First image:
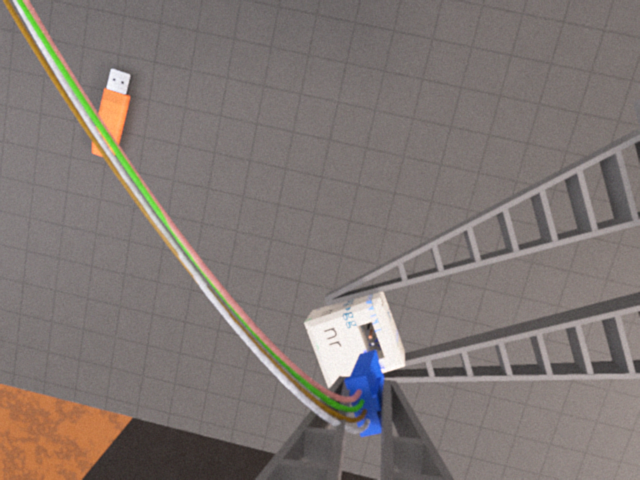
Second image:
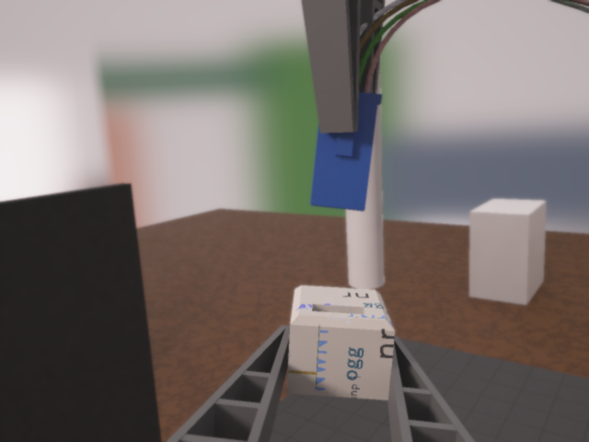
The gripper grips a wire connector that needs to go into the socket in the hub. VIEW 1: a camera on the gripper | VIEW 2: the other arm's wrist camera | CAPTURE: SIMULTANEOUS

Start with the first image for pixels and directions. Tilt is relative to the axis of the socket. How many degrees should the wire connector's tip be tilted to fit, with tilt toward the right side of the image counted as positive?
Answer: -3°
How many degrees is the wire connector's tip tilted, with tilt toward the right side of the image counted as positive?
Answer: 3°
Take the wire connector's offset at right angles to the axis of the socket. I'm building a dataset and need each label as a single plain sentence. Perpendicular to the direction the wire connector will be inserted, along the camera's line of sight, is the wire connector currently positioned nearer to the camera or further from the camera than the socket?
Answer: It is positioned further from the camera.
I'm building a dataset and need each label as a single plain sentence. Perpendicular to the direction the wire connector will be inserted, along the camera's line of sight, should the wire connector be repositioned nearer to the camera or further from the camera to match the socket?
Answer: It should be repositioned nearer to the camera.
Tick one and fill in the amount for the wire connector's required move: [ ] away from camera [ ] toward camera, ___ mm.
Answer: Toward camera, 1.0 mm
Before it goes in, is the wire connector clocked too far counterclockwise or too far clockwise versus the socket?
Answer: clockwise
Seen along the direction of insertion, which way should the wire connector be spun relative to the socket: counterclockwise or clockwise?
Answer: It should be spun counterclockwise.
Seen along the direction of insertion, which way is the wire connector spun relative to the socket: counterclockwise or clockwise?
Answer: It's spun clockwise.
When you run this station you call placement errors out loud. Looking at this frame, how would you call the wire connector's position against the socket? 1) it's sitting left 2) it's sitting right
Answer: 2
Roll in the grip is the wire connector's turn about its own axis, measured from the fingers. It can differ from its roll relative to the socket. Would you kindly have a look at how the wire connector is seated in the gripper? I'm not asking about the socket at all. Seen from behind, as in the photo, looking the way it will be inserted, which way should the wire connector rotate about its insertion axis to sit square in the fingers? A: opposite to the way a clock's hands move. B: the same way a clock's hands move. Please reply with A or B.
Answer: B
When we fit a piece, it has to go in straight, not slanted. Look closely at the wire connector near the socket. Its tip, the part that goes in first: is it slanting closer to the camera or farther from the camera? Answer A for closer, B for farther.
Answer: B
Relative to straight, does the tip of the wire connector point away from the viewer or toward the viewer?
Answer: away
